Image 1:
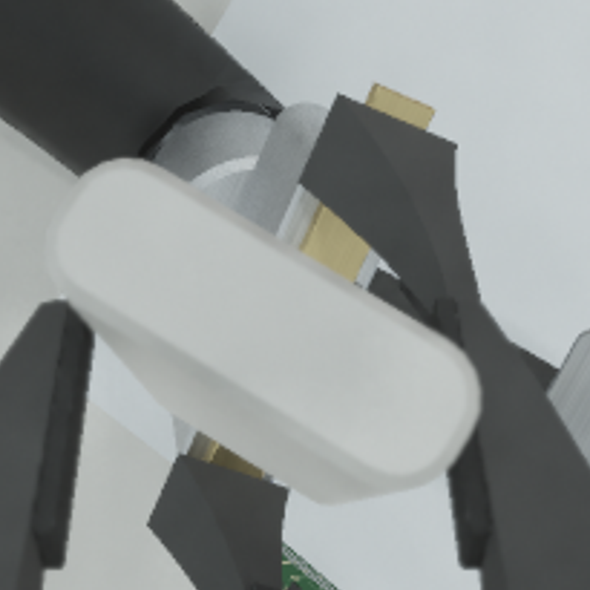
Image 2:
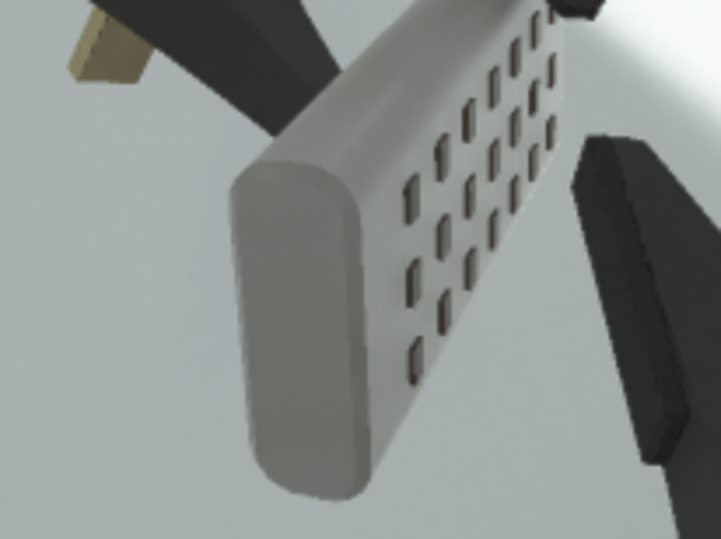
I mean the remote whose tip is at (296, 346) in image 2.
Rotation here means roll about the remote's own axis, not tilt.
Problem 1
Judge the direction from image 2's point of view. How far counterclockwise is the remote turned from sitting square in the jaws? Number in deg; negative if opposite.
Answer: 31.8
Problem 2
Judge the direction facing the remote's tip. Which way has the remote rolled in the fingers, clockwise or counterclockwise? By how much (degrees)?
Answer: Counterclockwise, 31.8°
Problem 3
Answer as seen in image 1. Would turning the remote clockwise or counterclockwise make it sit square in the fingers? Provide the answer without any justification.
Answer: Counterclockwise
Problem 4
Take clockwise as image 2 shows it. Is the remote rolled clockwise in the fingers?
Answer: No
